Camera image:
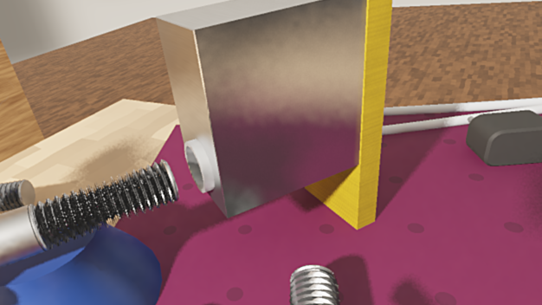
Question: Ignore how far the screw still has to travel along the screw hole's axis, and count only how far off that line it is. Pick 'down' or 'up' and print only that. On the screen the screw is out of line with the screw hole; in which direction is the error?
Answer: down
